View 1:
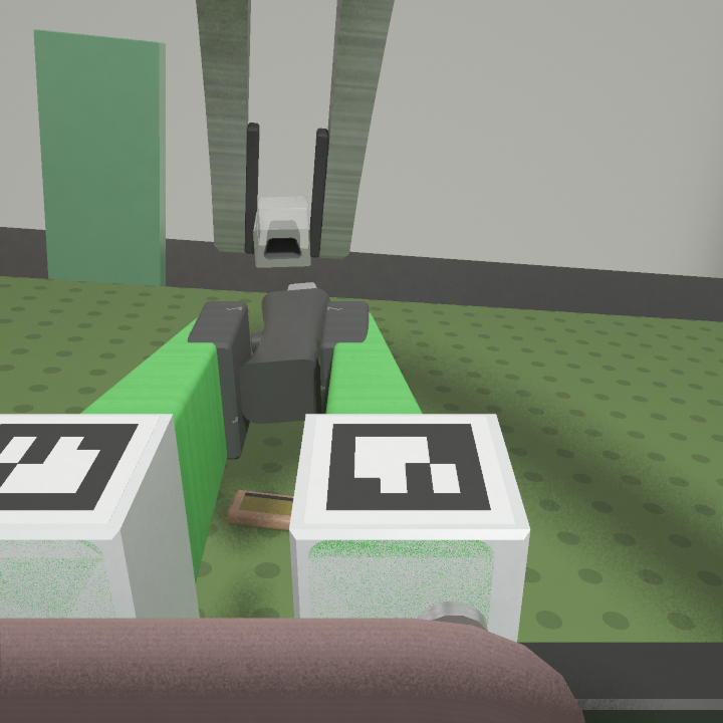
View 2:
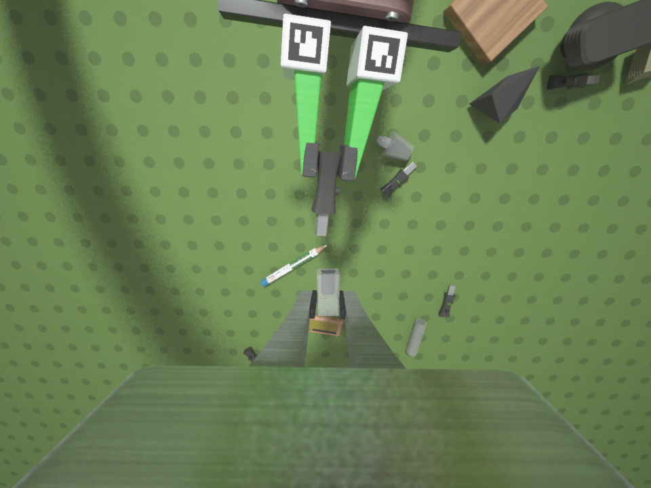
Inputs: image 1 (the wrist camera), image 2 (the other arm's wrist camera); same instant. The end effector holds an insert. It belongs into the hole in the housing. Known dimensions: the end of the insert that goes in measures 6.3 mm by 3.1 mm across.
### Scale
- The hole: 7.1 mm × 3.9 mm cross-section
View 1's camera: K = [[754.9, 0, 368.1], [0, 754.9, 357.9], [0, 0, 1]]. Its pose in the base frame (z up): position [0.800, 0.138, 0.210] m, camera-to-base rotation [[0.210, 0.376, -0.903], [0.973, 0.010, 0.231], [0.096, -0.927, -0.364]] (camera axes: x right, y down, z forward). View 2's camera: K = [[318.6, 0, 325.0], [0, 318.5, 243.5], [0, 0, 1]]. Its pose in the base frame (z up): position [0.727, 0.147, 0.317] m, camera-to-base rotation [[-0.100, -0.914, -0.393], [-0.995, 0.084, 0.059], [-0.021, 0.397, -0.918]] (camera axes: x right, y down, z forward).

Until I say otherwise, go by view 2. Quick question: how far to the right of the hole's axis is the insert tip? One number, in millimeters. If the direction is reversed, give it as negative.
-4.0
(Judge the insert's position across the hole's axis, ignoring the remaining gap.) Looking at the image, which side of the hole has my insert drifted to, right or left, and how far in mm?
Left, 4.0 mm
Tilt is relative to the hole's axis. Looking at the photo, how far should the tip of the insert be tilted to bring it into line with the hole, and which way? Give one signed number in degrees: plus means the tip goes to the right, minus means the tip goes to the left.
5°
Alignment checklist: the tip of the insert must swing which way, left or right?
right
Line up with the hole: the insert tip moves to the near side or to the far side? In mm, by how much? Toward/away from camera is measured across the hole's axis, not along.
0.9 mm to the near side
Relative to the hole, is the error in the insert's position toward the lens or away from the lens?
Away from the lens
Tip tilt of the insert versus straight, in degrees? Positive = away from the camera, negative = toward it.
+3°
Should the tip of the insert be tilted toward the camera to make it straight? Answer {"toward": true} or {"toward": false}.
{"toward": true}
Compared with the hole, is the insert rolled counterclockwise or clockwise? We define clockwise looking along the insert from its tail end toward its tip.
counterclockwise
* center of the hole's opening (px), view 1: [282, 248]
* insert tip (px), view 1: [302, 290]
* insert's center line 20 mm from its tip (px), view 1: [293, 334]
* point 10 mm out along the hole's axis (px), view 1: [281, 266]
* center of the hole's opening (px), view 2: [328, 271]
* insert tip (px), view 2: [321, 234]
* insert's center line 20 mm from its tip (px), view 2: [325, 194]
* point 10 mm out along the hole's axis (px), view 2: [328, 252]
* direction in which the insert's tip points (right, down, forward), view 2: [-0.10, 0.93, 0.34]
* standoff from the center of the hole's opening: 18.9 mm
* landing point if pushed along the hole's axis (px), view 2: [320, 270]
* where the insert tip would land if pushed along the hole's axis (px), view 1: [301, 254]
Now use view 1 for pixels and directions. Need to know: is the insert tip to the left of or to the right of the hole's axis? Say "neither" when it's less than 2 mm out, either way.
right
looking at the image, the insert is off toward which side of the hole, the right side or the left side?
the right side
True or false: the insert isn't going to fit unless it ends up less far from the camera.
True
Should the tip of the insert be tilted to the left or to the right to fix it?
The tip should be tilted to the left.
